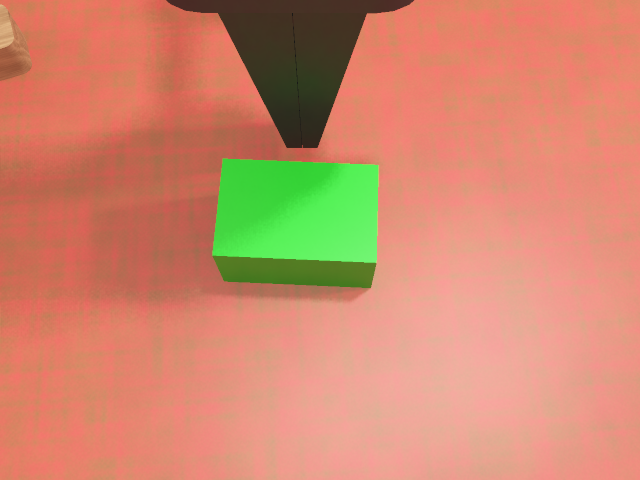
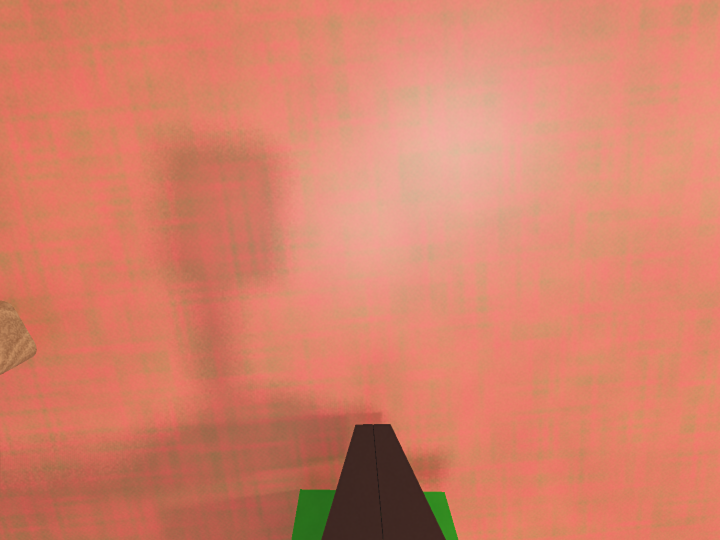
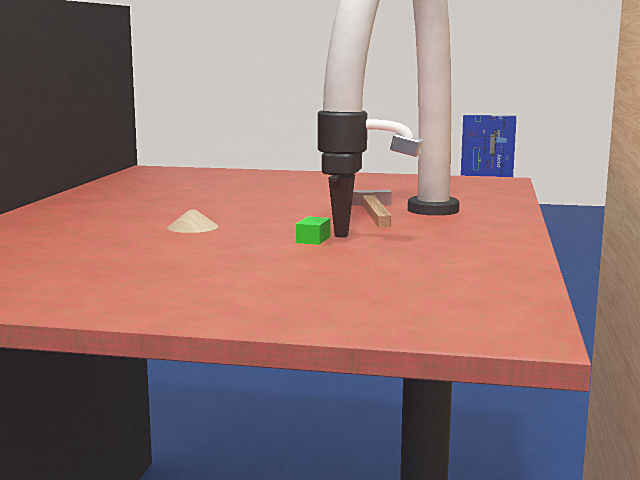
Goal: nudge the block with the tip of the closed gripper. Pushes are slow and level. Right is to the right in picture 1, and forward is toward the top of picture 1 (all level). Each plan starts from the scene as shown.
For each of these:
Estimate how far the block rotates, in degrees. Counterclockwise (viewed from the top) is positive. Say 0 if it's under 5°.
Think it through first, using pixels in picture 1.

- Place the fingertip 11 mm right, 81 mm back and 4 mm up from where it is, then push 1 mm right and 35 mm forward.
Center of mass: [298, 225]
Path: [331, 329] to [332, 234]
Looking along the push, its line passes 12 mm right of the center of mass.
Pushing on the right turns it counterclockwise.
Answer: 23

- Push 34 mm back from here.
Center of mass: [298, 225]
Path: [302, 129] to [301, 210]
Looking along the push, its line passes 1 mm left of the center of mass.
That leaves almost no lever to turn it.
Answer: 0

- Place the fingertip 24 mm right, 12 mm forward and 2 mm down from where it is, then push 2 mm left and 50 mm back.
Center of mass: [298, 225]
Path: [363, 104] to [360, 220]
Looking along the push, its line passes 22 mm left of the center of mass.
Pushing on the left turns it clockwise.
Answer: -30

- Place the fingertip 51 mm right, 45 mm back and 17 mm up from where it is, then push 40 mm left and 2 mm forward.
Center of mass: [298, 225]
Path: [447, 219] to [332, 215]
The line of the push goes through the center of mass.
That leaves almost no lever to turn it.
Answer: 0

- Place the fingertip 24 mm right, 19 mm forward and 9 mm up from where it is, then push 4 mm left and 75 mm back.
Center of mass: [298, 225]
Path: [364, 75] to [358, 256]
Looking along the push, its line passes 22 mm left of the center of mass.
Pushing on the left turns it clockwise.
Answer: -52
